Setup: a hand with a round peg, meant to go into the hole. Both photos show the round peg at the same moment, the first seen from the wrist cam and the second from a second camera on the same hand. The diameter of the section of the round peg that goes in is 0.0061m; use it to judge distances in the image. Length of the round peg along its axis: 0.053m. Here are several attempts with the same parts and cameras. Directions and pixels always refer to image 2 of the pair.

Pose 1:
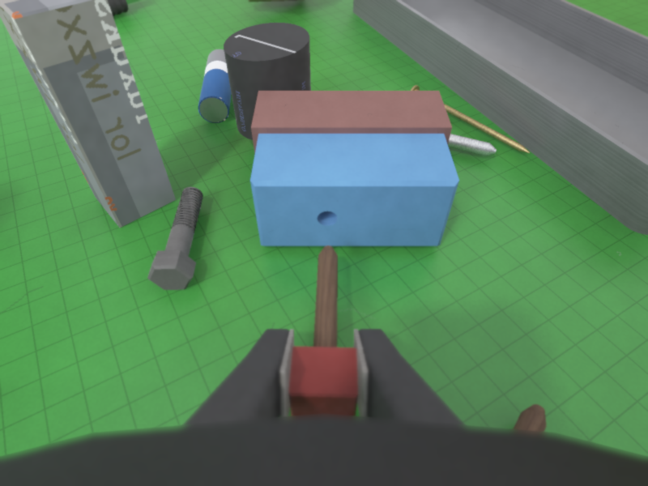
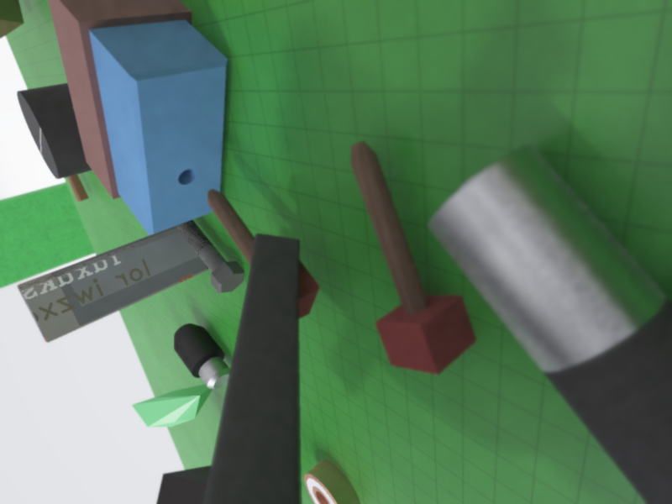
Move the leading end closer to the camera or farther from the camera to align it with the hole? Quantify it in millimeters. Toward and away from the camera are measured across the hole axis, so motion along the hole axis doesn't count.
1.3 mm closer
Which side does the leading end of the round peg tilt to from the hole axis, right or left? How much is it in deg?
4.5 degrees right
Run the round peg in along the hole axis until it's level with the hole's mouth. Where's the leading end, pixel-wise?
(195, 173)

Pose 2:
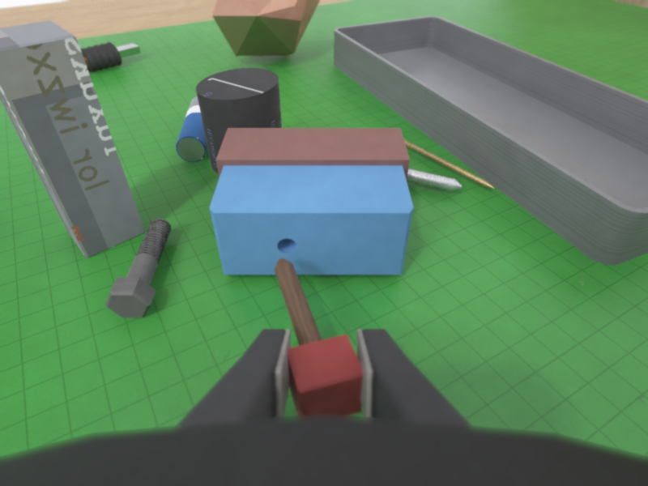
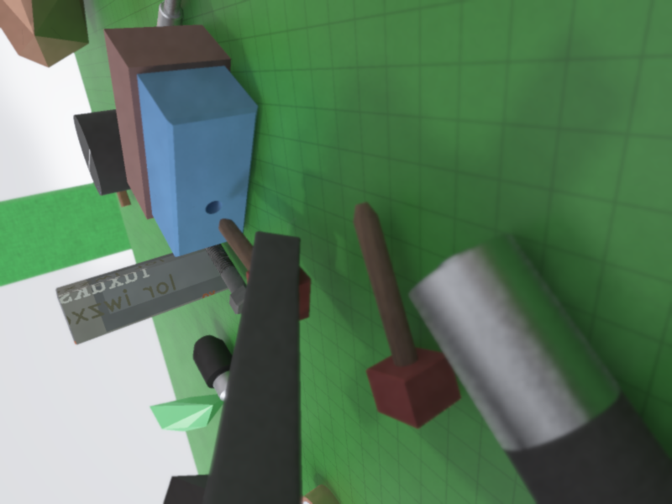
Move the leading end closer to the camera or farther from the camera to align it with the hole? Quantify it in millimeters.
1.6 mm closer
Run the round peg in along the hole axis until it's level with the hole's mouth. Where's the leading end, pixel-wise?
(215, 209)

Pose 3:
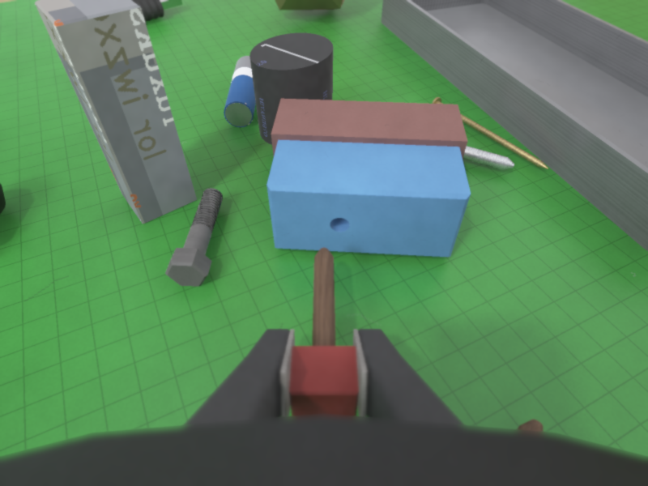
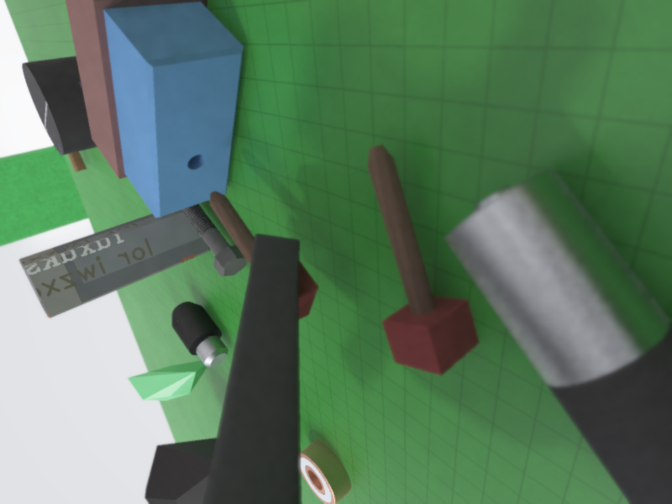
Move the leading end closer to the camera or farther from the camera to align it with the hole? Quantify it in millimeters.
4.0 mm closer
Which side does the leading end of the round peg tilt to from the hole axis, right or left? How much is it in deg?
2.6 degrees right
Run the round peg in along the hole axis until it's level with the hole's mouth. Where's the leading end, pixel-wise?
(196, 171)

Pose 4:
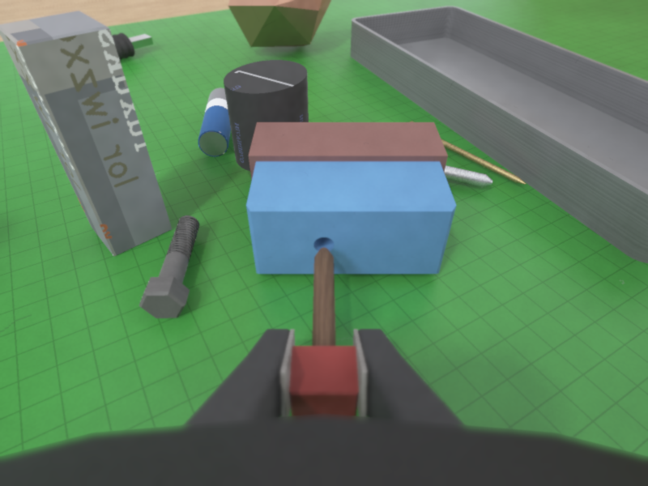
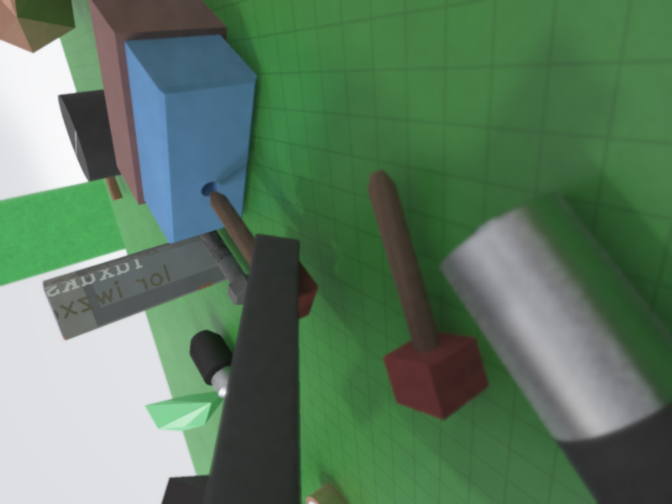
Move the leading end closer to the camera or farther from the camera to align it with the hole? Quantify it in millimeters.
0.0 mm
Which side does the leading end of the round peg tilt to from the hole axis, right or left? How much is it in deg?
0.0 degrees
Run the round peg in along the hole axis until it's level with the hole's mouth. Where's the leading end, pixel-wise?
(210, 189)

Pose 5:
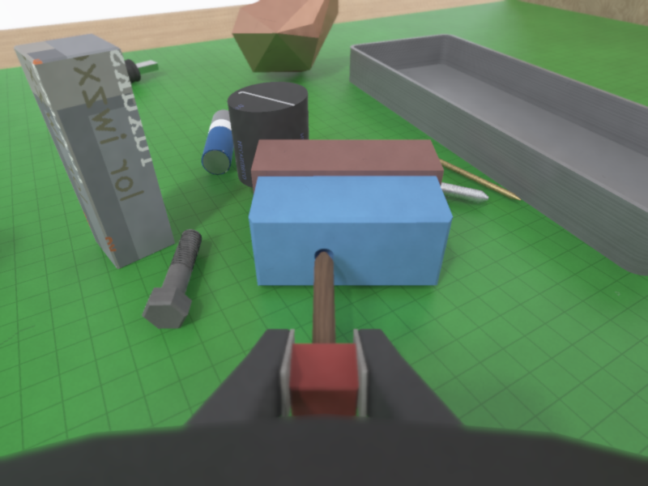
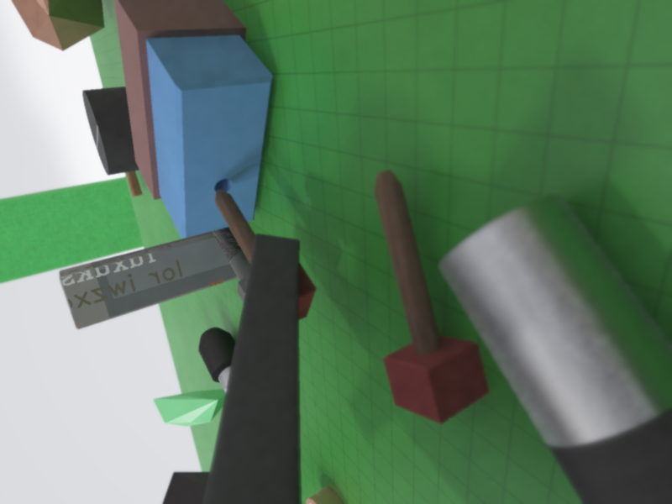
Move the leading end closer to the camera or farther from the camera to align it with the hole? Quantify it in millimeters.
0.9 mm farther
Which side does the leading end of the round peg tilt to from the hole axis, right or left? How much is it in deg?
0.0 degrees
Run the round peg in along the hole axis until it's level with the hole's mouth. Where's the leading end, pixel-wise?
(216, 187)
